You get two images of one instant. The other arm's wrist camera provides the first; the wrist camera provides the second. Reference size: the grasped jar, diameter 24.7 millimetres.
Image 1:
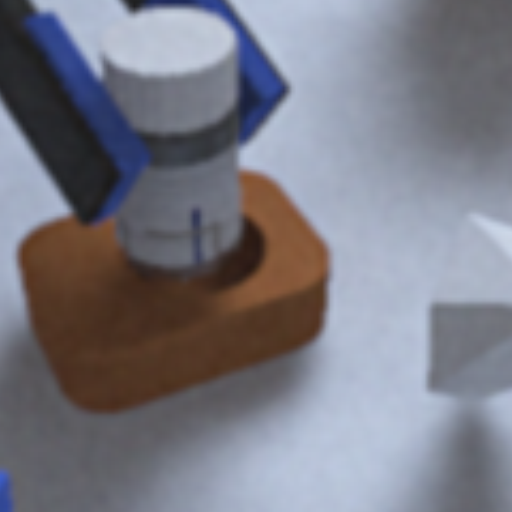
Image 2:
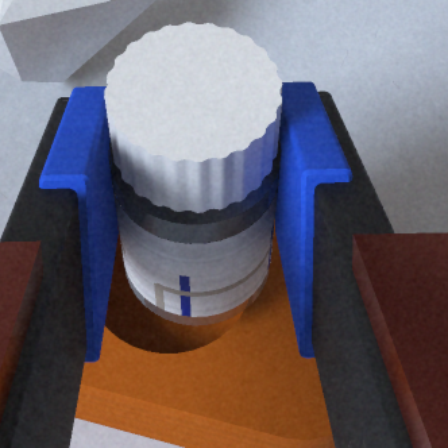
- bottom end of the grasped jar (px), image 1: [178, 244]
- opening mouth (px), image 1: [197, 247]
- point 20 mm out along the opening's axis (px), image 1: [194, 169]
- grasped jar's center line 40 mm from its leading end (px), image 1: [169, 75]
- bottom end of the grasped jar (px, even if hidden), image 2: [197, 261]
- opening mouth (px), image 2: [170, 273]
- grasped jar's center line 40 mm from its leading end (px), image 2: [194, 122]
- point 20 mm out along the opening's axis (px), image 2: [165, 212]
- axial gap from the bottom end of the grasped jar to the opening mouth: 4 mm
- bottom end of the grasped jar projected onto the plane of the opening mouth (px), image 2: [197, 271]
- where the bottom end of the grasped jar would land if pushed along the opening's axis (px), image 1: [179, 257]

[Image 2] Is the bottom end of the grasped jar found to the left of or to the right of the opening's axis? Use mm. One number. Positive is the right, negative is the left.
5

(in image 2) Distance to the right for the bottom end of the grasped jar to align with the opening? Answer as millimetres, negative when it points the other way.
-5

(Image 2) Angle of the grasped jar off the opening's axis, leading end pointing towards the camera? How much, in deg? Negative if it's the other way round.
0

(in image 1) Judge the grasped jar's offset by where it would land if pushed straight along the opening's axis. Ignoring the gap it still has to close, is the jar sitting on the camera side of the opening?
Yes

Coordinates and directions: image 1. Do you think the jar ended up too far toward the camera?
Yes
